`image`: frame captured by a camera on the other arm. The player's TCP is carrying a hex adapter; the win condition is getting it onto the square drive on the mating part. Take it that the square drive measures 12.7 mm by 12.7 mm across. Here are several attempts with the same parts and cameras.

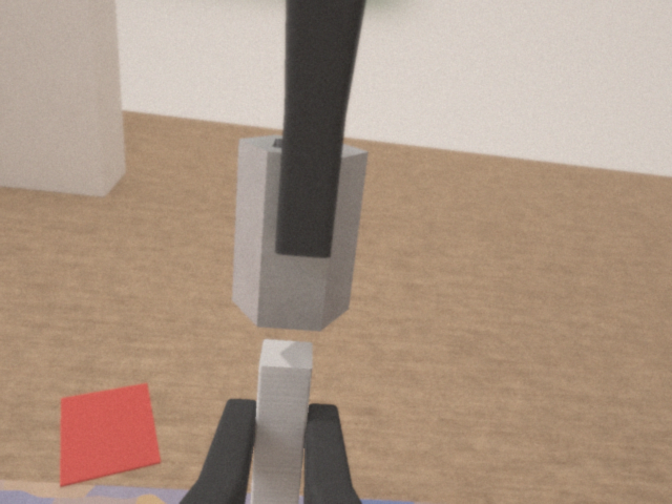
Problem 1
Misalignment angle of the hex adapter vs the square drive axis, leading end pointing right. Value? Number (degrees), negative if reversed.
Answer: 0
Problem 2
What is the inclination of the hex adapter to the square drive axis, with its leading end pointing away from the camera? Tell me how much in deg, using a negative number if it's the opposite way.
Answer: 0
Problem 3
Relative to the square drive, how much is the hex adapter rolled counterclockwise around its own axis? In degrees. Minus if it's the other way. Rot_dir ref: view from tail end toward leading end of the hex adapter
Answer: 0
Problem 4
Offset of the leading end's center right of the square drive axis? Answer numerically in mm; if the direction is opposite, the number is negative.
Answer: 0
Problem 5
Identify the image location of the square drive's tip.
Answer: (287, 353)
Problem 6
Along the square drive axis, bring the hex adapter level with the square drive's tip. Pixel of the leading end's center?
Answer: (287, 353)

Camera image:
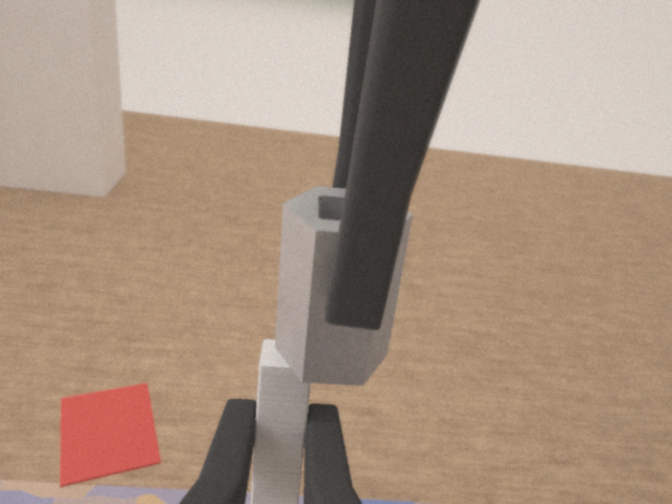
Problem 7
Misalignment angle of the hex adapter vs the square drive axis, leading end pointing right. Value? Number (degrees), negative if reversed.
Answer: 0
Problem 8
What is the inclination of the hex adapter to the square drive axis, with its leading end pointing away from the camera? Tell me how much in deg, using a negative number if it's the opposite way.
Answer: 8
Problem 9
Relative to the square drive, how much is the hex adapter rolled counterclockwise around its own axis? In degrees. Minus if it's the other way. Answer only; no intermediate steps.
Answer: 0
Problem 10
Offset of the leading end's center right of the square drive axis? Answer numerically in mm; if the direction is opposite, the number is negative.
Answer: 11
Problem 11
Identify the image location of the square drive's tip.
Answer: (287, 353)
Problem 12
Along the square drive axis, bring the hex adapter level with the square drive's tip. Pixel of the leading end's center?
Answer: (330, 357)

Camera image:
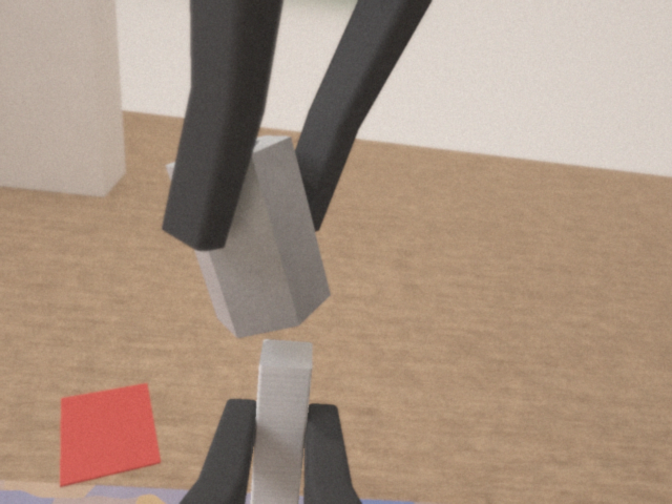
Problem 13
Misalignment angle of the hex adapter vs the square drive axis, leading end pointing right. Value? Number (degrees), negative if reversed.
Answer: 19
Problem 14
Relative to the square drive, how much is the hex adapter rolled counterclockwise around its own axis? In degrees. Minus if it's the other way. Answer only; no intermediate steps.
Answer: -2
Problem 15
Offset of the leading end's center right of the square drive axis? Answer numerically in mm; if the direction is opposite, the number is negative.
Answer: -4
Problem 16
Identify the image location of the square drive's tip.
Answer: (287, 353)
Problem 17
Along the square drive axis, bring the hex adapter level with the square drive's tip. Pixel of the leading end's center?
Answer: (270, 353)

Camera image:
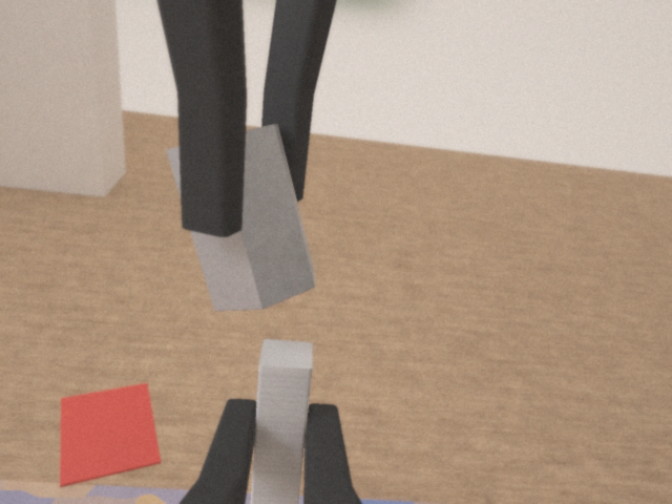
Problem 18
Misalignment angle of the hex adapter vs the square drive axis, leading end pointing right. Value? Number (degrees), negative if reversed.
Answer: 18
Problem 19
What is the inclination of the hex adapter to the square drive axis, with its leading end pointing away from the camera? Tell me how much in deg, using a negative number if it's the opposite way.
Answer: -8
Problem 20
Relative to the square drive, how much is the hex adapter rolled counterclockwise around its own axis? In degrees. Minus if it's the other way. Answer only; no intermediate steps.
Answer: -29
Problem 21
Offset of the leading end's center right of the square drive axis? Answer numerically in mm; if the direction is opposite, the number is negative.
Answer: -6
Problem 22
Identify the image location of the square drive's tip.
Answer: (287, 353)
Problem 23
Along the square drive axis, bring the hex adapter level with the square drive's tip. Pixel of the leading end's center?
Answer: (264, 341)

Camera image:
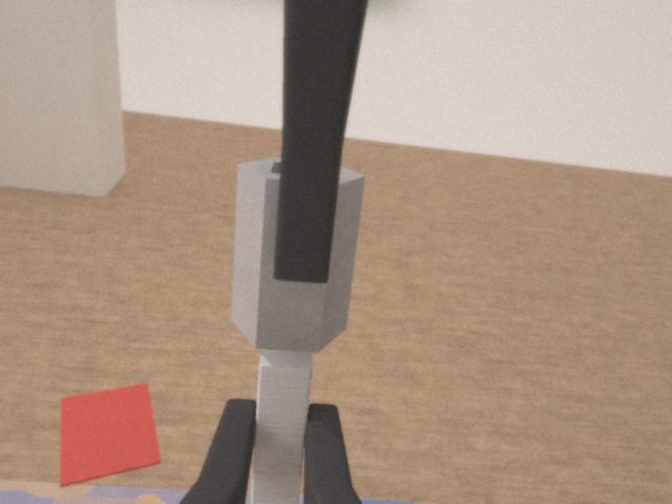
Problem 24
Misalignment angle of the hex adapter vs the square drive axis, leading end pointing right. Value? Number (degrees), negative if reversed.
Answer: 0
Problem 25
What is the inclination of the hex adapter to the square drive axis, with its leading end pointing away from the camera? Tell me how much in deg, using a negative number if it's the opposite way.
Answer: 0
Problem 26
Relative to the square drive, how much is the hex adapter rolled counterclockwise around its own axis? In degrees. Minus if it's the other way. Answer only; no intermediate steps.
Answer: 0
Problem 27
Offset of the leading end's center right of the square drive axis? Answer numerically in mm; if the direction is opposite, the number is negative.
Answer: 0
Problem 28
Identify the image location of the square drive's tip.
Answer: (287, 353)
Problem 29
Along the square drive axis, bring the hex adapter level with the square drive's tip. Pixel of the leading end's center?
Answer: (287, 353)

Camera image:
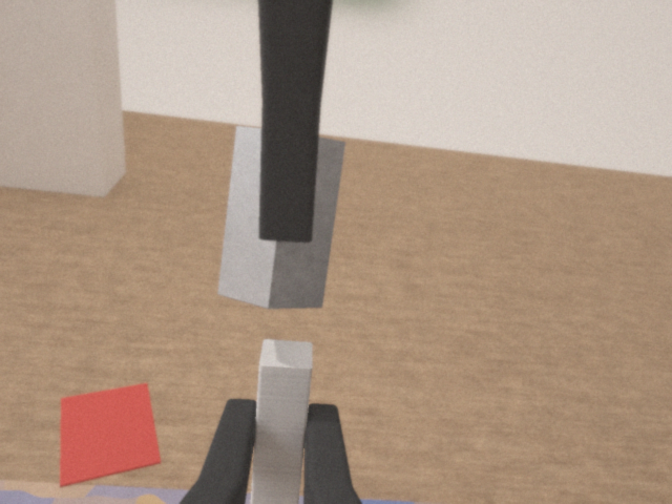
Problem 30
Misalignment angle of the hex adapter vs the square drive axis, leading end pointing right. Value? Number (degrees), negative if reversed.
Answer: -3
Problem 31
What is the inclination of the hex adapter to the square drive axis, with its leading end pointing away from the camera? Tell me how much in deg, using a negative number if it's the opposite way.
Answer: -11
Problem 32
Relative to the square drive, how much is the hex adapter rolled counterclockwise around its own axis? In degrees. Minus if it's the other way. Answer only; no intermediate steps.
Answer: 29
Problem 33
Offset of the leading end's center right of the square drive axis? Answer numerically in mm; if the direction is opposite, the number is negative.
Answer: -5
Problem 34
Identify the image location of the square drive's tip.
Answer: (287, 353)
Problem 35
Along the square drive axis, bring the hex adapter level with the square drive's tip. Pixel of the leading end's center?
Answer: (269, 346)
